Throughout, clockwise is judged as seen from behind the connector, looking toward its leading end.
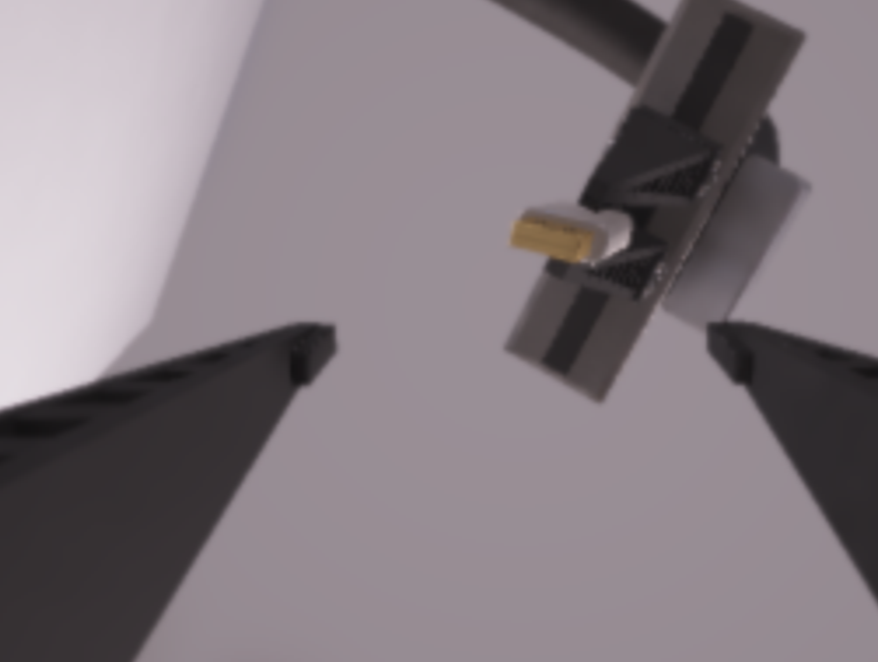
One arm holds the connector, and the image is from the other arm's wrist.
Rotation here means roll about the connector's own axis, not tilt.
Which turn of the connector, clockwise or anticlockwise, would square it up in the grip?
anticlockwise
